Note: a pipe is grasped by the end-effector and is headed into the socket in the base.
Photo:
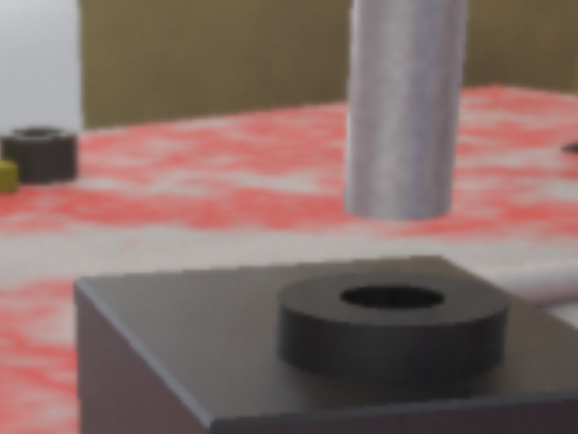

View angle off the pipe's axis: 80°
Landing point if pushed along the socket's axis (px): (390, 300)
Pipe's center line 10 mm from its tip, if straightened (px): (406, 63)
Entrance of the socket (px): (392, 297)
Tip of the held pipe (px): (396, 210)
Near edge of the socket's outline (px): (391, 309)
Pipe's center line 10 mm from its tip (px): (406, 63)
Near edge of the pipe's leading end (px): (395, 220)
